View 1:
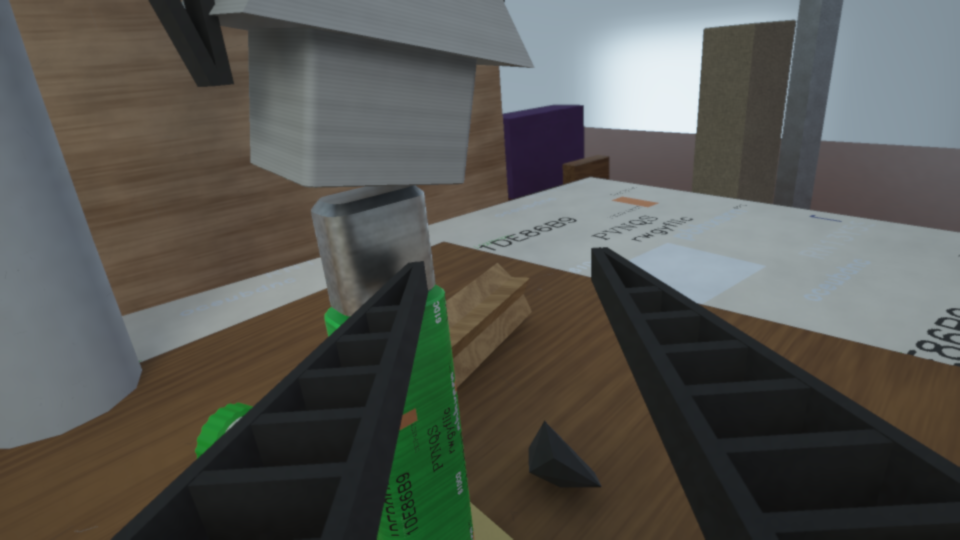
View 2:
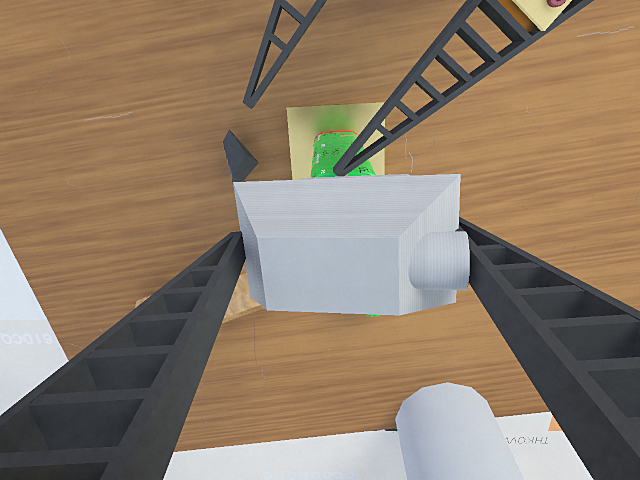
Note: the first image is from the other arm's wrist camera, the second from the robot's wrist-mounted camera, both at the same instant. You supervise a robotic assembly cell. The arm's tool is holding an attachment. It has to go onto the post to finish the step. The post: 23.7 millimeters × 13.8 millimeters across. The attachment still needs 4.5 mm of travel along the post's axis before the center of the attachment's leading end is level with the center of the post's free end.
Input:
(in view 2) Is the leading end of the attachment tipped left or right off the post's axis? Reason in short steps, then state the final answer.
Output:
Leading end at (355, 215)
30 mm back along its center line: (340, 249)
If it were straight, that would be at (363, 257)
The difference has a component of 21.9 px left
At about 3.95 px/mm, that's 21.9 / 3.95 = 5.5 mm
Its tail end leans asin(5.5 / 30) = 11° that way, so its leading end points right
Answer: Right

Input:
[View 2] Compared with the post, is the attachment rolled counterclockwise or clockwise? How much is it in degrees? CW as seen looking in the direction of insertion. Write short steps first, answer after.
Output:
Across its leading end, its midline runs from (301, 216) to (412, 214)
Matched to the post, that would run from (301, 214) to (412, 216)
So it's rolled about 2° counterclockwise
Answer: Counterclockwise, 2°

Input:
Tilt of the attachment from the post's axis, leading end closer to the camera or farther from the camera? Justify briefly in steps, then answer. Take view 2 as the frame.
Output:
Leading end at (355, 215)
30 mm back along its center line: (340, 249)
If it were straight, that would be at (363, 257)
The difference has a component of 10.9 px closer to the camera
At about 3.54 px/mm, that's 10.9 / 3.54 = 3.1 mm
Its tail end leans asin(3.1 / 30) = 6° that way, so its leading end points farther from the camera
Answer: Farther

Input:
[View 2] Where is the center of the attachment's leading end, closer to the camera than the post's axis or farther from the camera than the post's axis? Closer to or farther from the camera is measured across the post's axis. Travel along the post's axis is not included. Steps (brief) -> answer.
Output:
View 2: leading end at (355, 215), post at (348, 218)
View 1: leading end at (360, 173), post at (367, 191)
Let g be the gap along the axis, d the offset away from view 2's camera, and s the offset to the right in view 2
s ≈ 2.5 mm
In view 2 it looks -0.5 mm out along the axis: 0.37 g + 0.93 d - 0.02 s = -0.5
In view 1 it looks 3.7 mm out along the axis: 0.98 g + 0.17 d - 0.12 s = 3.7
Solving: g = 4.5 mm, d = -2.3 mm
Answer: Closer

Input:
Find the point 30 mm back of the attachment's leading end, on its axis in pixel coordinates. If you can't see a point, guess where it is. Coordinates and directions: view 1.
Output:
(368, 12)

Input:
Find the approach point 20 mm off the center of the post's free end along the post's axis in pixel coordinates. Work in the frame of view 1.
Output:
(350, 92)

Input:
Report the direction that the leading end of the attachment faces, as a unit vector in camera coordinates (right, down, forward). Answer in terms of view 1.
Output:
[-0.12, 0.94, 0.32]

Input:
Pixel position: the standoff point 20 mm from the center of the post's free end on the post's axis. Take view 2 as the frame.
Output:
(352, 243)

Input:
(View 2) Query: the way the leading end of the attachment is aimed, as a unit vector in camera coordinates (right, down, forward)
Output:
[0.21, -0.34, 0.92]

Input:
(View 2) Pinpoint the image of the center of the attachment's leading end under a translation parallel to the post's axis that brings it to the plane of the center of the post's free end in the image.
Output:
(354, 210)

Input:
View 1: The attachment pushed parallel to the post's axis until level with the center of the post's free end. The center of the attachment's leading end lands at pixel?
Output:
(364, 195)
